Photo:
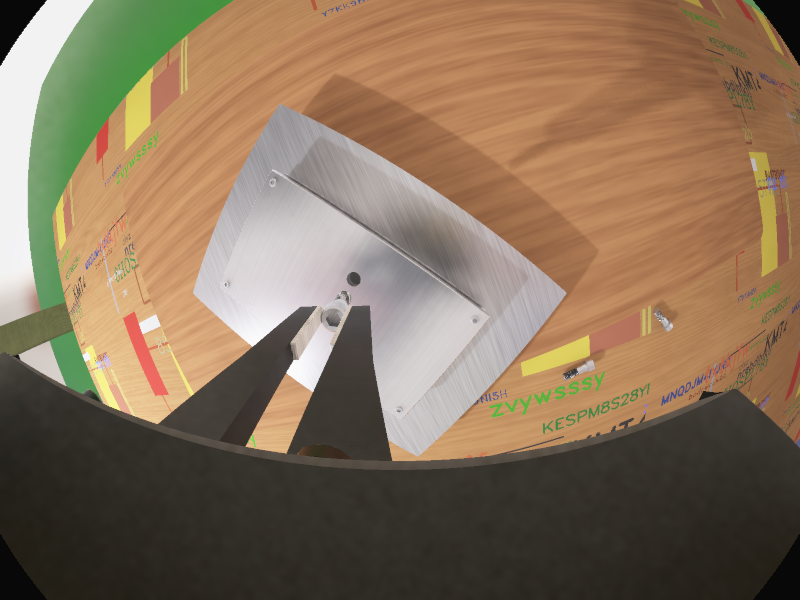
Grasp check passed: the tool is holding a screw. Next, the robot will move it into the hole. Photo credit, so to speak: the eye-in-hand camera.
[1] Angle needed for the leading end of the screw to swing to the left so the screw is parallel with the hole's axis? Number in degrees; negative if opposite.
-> -10
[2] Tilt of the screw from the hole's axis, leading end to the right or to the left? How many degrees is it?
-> left, 10 degrees
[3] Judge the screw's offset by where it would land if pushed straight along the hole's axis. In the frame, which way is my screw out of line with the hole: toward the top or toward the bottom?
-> bottom
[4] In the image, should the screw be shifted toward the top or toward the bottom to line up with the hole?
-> Toward the top
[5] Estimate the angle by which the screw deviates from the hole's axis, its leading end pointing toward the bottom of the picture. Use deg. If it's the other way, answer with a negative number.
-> -4
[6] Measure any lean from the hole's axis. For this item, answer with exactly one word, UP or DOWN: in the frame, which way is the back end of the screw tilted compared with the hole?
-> DOWN
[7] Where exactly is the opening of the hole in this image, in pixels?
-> (353, 279)
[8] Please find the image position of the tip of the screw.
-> (344, 297)
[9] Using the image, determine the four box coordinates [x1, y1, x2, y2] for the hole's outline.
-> [346, 272, 360, 286]
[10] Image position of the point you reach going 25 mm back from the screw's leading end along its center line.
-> (333, 319)
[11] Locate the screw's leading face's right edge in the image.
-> (351, 297)
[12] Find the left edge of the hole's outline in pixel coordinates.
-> (346, 279)
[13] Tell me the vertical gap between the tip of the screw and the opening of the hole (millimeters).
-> 23.2 mm
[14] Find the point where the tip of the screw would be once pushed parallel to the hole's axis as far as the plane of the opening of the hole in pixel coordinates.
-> (359, 286)
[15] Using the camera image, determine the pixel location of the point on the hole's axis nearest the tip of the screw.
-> (337, 289)
